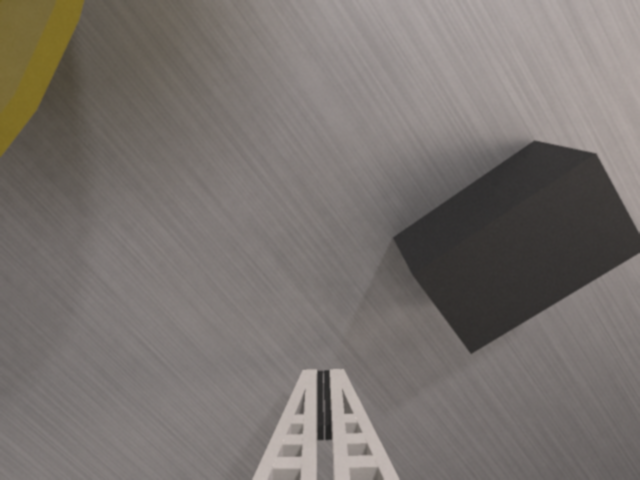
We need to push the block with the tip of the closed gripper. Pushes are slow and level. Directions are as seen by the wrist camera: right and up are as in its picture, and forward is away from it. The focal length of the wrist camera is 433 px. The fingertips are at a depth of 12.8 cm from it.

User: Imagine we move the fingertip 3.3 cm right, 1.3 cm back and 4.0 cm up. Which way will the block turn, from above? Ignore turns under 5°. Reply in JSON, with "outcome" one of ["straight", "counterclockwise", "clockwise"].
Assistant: {"outcome": "clockwise"}

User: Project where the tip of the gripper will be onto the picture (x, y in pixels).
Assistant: (446, 242)
